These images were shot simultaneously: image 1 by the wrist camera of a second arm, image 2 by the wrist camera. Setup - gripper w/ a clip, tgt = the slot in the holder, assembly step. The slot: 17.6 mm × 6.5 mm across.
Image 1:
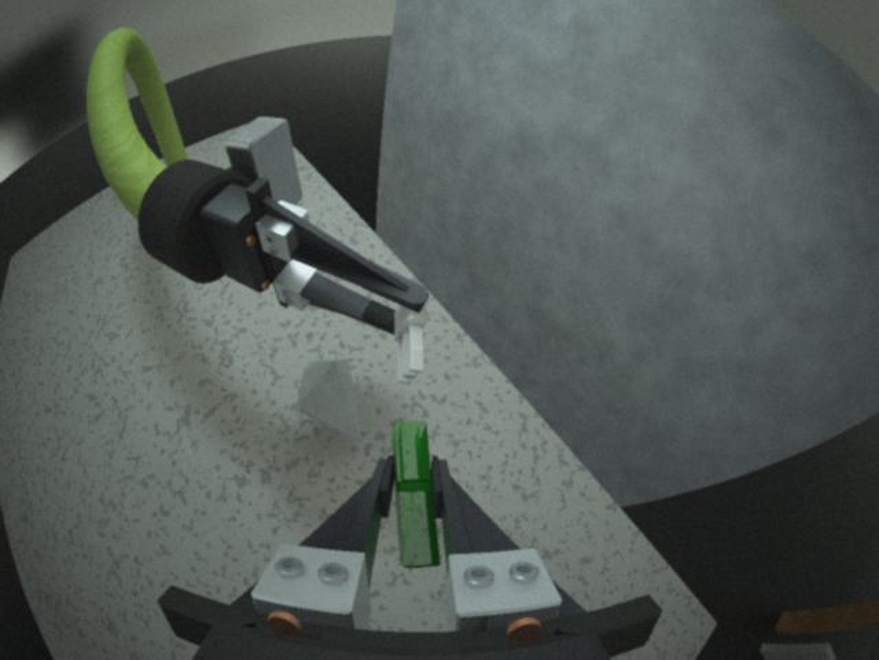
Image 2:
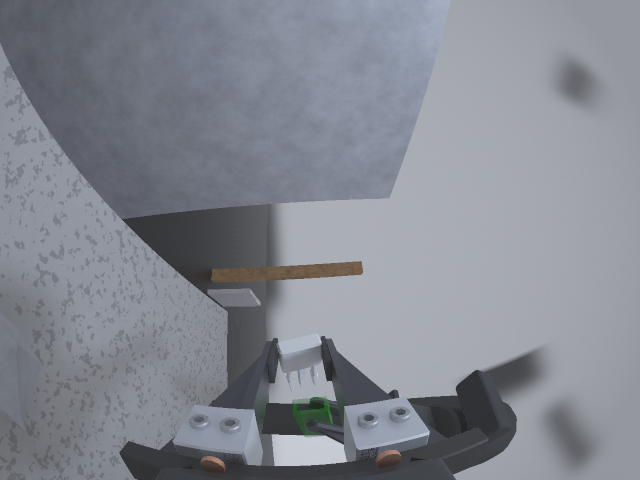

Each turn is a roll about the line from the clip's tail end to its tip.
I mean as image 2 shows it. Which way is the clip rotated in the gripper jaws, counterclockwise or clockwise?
counterclockwise
